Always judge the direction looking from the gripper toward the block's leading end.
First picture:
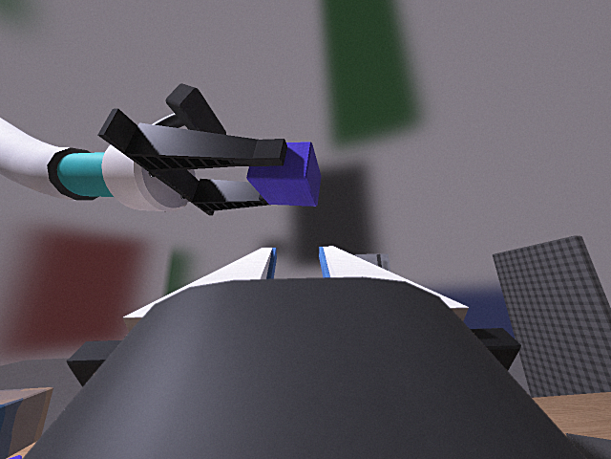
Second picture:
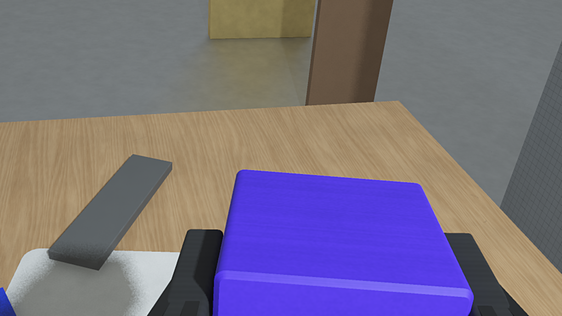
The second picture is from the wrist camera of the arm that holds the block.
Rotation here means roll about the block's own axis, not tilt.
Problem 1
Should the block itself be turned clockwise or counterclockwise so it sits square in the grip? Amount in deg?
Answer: 4° counterclockwise
